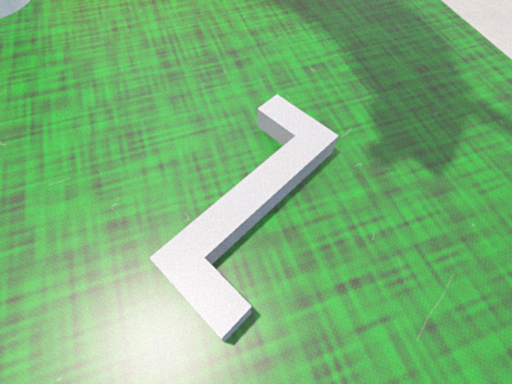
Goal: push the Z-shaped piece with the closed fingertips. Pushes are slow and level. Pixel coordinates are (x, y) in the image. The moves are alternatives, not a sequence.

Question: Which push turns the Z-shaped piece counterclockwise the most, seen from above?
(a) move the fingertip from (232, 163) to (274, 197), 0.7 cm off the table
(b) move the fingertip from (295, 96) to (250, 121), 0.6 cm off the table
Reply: (b)
